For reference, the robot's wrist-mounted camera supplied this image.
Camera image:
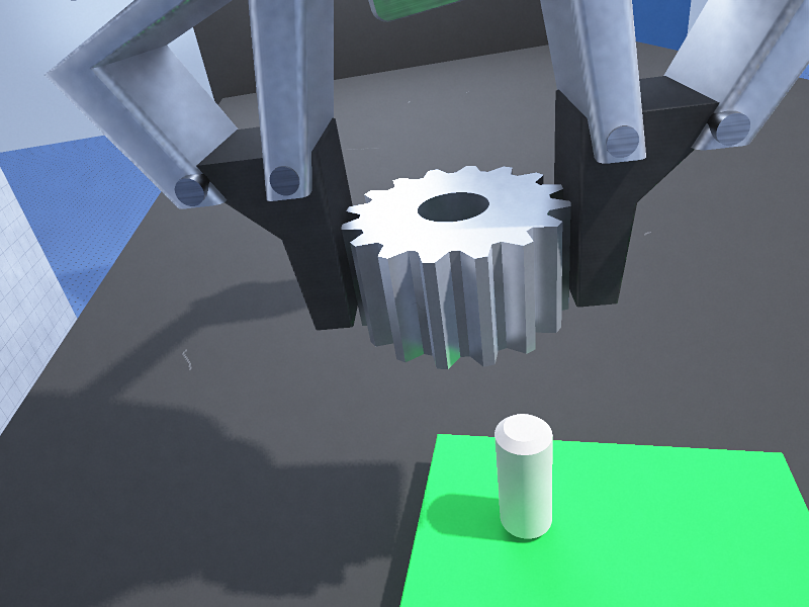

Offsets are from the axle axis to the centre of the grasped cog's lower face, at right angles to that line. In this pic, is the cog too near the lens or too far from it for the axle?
Too far

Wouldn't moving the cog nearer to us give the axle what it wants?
Yes

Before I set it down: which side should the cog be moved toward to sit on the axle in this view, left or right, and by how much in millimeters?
Right, 10.8 millimeters

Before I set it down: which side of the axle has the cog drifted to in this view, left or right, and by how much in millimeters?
Left, 10.8 millimeters
